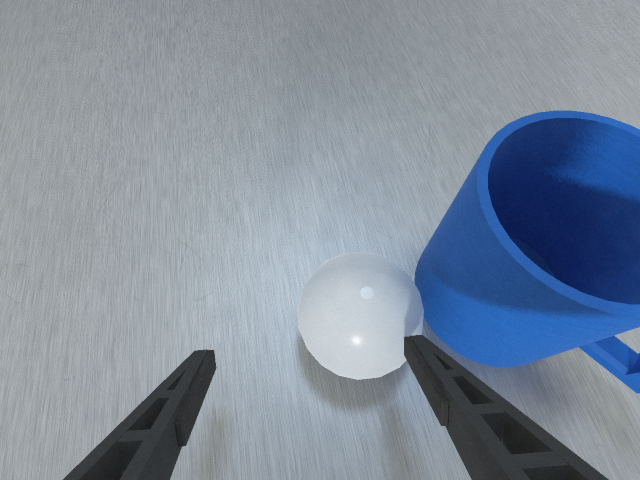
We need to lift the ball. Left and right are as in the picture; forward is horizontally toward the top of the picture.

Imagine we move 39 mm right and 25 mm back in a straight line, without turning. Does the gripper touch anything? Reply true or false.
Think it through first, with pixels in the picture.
Path of the gripper's tip: [310, 352] to [432, 434]
Height above the table: 48 mm to 48 mm
Nothing is in the way.
Answer: false
